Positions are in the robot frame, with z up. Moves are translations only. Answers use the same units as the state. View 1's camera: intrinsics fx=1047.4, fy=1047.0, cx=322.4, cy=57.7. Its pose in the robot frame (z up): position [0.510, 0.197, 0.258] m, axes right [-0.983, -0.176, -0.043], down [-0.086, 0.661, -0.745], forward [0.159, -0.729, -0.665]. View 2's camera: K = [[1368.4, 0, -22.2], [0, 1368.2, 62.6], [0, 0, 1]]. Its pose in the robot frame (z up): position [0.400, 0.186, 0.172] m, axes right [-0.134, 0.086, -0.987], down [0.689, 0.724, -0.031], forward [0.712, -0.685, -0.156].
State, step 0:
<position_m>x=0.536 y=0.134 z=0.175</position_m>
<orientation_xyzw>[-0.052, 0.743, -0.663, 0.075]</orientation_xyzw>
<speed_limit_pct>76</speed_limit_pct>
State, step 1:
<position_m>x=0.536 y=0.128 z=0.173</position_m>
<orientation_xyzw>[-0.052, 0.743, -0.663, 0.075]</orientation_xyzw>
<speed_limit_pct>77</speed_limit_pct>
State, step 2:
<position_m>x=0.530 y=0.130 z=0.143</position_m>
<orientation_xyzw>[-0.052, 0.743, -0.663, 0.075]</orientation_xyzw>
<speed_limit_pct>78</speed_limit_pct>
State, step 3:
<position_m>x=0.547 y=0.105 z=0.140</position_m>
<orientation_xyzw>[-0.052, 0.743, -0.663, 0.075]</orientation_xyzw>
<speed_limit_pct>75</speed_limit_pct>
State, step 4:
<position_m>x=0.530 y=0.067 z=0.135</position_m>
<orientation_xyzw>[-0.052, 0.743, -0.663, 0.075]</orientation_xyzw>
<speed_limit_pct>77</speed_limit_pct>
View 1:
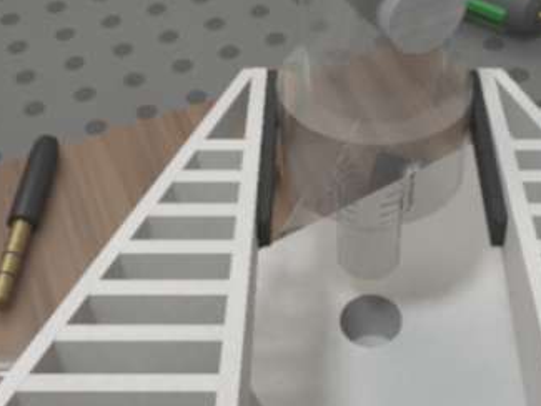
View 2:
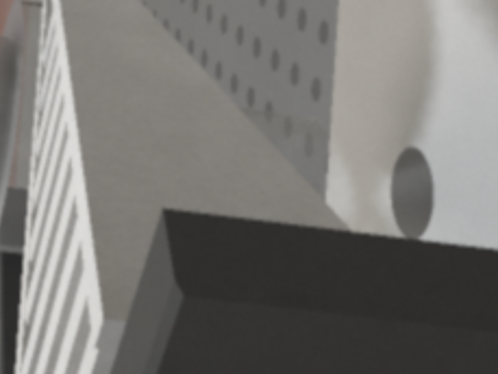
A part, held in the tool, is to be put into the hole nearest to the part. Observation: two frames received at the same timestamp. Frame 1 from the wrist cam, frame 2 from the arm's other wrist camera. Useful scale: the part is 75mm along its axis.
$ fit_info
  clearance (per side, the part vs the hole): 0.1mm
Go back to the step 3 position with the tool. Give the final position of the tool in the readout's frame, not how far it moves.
x=0.547 y=0.105 z=0.140
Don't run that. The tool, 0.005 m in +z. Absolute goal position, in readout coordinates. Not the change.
x=0.530 y=0.067 z=0.140
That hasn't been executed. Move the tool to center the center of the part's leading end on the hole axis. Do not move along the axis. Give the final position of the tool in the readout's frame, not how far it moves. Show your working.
Now at x=0.530 y=0.067 z=0.135
Move by x=-0.001 y=0.006 z=0.000
x: 0.530 - 0.001 = 0.529
y: 0.067 + 0.006 = 0.073
z: 0.135 + 0.000 = 0.135
=> x=0.529 y=0.073 z=0.135
